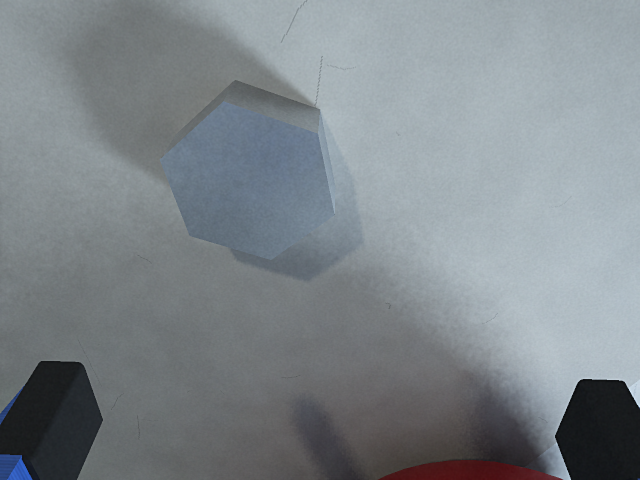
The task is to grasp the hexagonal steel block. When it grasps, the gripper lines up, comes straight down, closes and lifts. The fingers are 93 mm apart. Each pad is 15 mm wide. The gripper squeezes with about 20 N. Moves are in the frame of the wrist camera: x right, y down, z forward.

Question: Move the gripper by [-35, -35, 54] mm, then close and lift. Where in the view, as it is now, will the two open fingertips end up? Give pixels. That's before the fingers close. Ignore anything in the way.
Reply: [55, 223] and [364, 232]

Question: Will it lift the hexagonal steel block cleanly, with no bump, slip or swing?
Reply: No.
